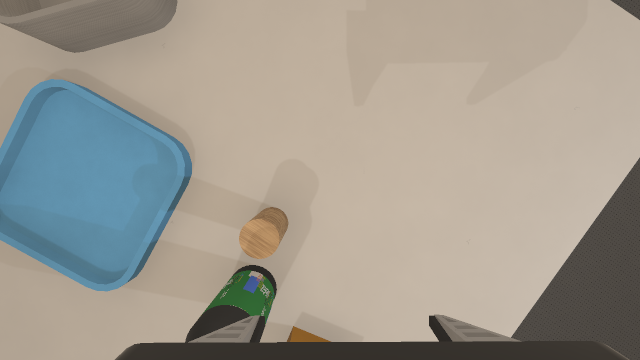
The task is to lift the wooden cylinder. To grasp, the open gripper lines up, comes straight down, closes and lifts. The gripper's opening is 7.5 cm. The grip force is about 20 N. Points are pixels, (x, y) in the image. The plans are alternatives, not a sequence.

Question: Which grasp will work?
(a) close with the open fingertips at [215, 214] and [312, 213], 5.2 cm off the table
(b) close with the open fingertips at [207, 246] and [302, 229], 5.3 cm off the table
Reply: (b)

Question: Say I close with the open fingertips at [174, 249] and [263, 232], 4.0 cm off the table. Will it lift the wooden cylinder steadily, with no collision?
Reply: No

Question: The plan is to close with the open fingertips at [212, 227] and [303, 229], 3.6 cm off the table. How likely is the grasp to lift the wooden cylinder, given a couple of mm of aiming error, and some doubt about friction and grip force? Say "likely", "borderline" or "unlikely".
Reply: likely

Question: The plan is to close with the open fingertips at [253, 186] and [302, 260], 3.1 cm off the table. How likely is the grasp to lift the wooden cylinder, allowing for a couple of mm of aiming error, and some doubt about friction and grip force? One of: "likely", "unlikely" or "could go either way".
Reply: could go either way

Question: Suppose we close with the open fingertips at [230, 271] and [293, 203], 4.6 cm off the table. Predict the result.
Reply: A finger hits the bottle on the way in.
